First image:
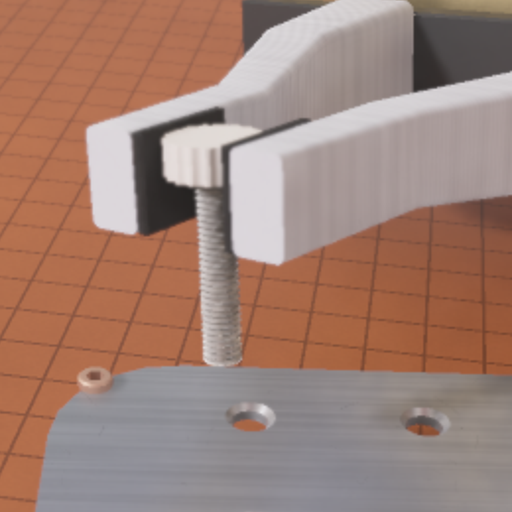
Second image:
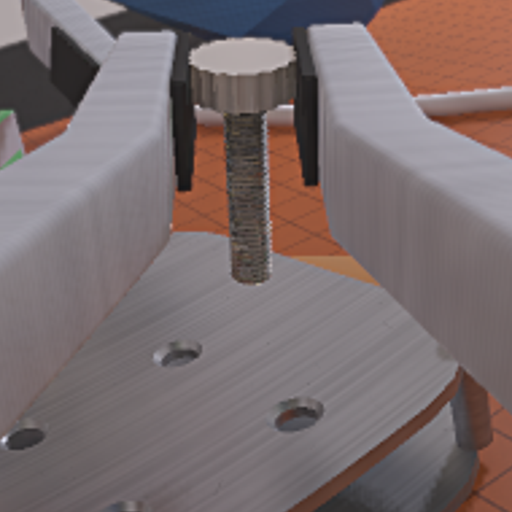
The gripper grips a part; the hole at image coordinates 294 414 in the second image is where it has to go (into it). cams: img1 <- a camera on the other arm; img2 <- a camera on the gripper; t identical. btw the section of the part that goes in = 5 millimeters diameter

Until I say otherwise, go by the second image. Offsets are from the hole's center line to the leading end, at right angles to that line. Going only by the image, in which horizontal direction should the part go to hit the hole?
Rightward
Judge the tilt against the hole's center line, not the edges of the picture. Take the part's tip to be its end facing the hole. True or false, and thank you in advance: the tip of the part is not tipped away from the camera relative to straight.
False
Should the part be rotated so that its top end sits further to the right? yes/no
no
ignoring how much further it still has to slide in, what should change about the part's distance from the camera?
make it closer
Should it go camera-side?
Yes.
